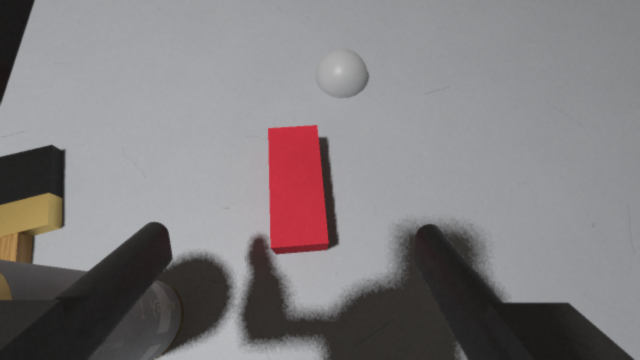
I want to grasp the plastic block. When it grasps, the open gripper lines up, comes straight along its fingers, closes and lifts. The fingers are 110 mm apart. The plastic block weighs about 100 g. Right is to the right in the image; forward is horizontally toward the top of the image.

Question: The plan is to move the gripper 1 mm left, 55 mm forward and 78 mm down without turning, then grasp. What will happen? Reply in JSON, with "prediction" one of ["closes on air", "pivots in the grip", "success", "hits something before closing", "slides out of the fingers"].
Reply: {"prediction": "success"}
